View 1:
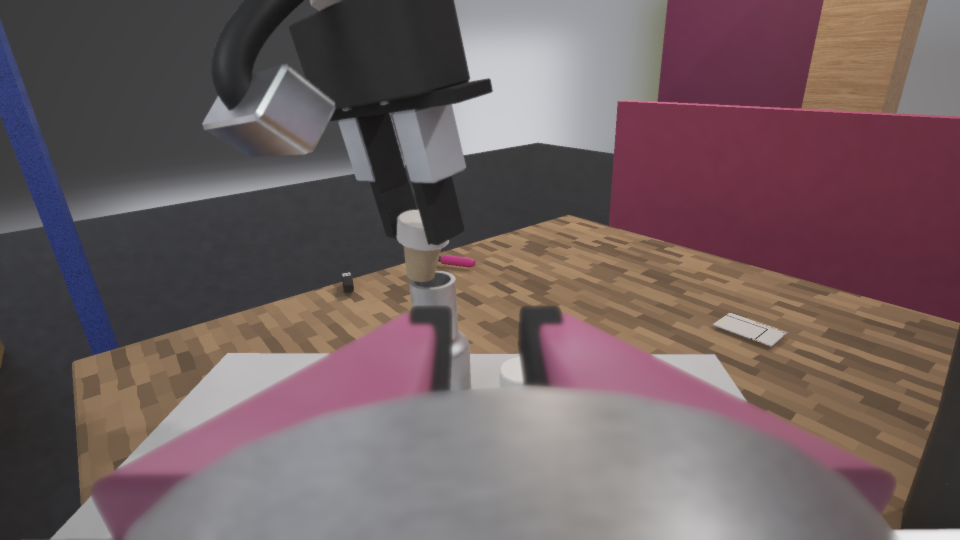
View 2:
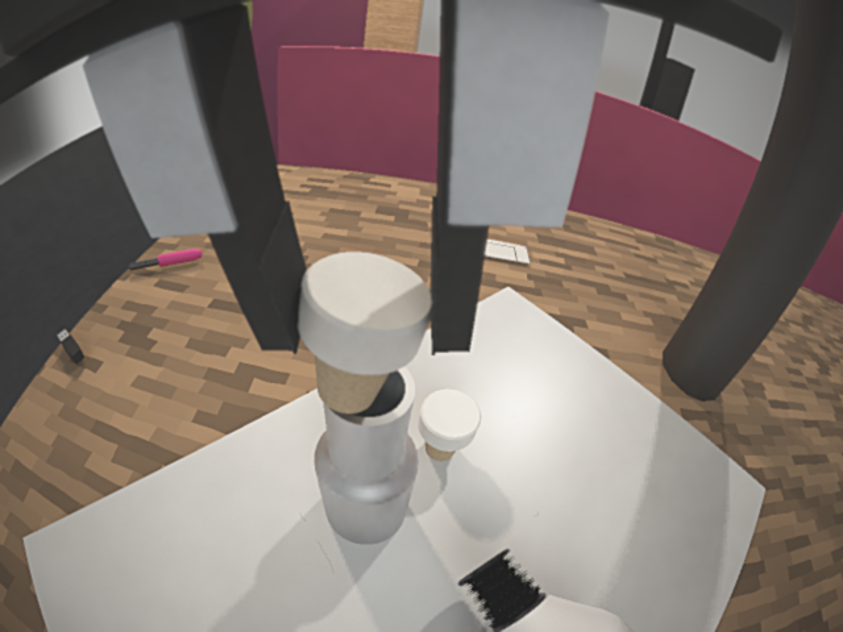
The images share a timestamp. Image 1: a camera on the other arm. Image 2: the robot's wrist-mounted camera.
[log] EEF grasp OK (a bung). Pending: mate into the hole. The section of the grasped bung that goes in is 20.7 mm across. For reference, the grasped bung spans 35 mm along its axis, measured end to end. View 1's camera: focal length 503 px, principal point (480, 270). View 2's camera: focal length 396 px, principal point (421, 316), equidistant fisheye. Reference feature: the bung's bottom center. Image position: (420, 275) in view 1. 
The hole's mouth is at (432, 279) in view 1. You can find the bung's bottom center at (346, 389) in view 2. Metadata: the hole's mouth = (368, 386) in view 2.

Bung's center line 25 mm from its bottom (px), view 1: (423, 235)
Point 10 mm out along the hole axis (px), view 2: (369, 362)
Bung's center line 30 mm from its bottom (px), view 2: (366, 304)
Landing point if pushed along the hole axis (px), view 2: (346, 395)
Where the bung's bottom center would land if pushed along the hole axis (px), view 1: (420, 279)
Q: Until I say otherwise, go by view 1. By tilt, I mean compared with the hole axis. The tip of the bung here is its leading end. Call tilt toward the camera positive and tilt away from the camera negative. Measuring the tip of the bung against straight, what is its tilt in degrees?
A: -5°
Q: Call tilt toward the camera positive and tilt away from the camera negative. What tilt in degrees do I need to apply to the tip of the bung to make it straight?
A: +5°
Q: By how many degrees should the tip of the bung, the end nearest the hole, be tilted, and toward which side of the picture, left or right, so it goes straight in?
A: 8° to the right
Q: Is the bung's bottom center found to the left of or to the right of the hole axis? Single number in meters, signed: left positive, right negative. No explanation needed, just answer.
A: 0.0066
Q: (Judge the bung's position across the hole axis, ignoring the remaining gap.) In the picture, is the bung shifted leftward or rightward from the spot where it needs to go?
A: It's shifted leftward.
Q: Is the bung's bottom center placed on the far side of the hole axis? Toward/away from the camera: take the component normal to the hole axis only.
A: Yes
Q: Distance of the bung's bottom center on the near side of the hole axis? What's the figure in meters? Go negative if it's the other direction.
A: -0.0022
